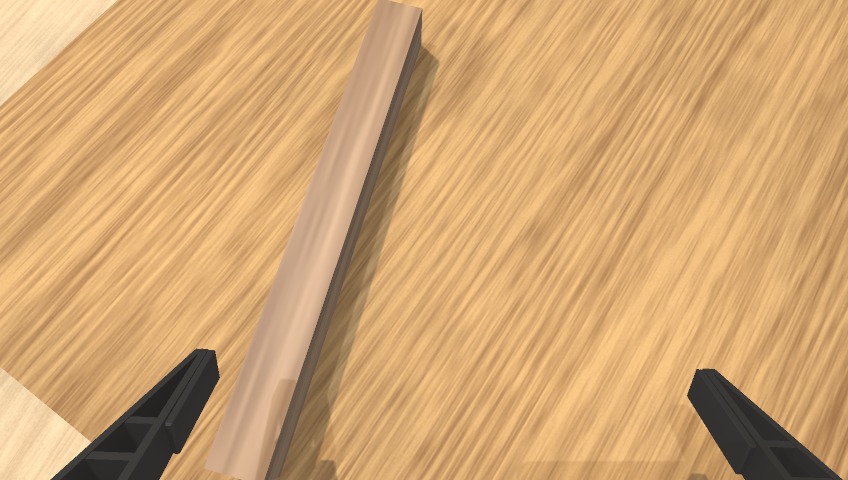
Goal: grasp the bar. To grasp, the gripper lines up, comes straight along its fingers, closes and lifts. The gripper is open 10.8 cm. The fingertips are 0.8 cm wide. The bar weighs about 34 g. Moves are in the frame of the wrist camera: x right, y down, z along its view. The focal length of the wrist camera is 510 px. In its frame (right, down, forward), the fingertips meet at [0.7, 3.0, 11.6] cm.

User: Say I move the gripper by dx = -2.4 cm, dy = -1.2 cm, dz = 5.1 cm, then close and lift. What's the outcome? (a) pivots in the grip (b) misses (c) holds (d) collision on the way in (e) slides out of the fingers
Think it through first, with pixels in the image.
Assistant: Open fingertips: [208, 288] and [537, 301]
Their height above the table: 0.8 cm
Way in: clear.
The fingers overlap it by 2.1 cm from their tips.
Width at the pads: 1.7 cm
Once gripped, the pads press on it head-on.
Weight: about 34 g
Center of mass: [334, 214]
The pads can hold that.
Answer: c

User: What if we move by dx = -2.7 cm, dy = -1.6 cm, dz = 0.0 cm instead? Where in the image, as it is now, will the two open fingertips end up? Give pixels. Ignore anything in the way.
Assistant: [101, 291] and [575, 310]

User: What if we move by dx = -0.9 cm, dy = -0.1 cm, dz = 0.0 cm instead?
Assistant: [178, 359] and [650, 378]

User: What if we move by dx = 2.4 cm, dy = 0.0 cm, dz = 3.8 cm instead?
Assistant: [347, 333] and [703, 347]

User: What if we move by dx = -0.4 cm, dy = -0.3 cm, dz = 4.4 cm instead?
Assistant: [260, 321] and [604, 334]

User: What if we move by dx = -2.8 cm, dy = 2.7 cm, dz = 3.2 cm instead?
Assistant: [166, 431] and [538, 445]

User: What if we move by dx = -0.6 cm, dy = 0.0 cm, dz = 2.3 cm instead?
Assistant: [230, 342] and [624, 358]
